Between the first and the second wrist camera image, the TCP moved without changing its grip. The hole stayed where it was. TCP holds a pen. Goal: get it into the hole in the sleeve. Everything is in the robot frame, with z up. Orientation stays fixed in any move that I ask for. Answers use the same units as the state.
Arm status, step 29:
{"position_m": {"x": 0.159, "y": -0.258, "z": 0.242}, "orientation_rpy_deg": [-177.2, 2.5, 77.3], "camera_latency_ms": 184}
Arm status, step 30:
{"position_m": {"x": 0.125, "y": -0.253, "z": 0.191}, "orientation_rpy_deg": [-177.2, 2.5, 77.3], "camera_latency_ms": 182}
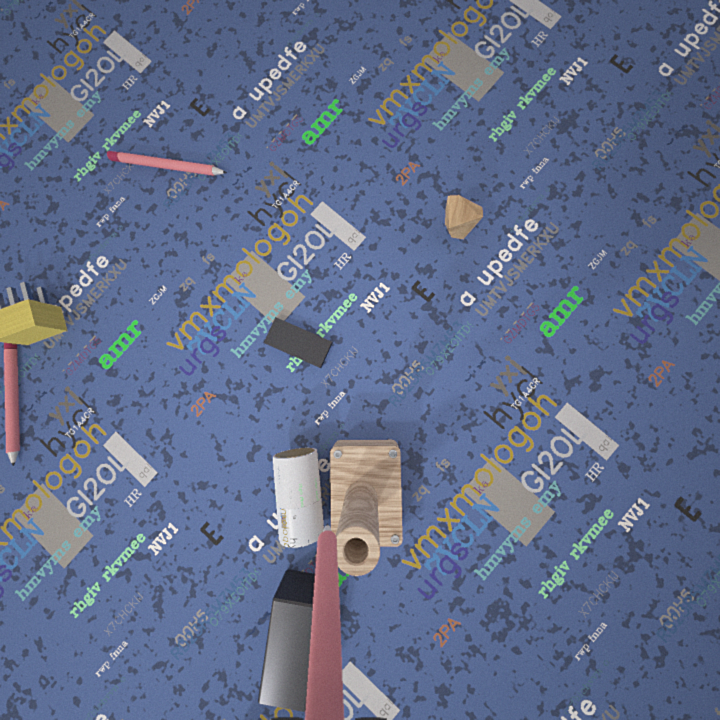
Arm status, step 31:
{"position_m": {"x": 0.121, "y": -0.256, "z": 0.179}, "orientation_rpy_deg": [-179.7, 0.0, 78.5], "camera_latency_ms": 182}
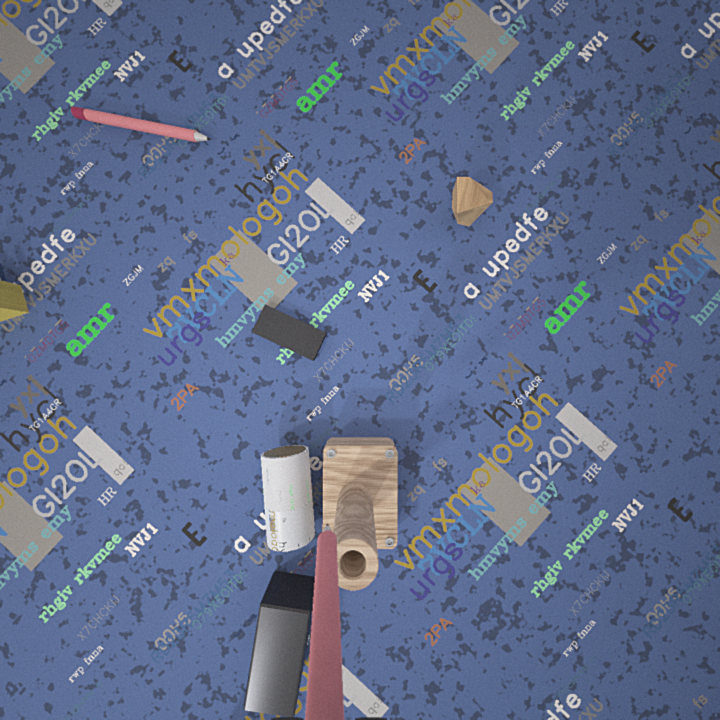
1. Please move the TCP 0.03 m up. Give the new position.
{"x": 0.121, "y": -0.256, "z": 0.209}
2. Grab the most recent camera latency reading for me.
182 ms
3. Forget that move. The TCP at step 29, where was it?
{"x": 0.159, "y": -0.258, "z": 0.242}
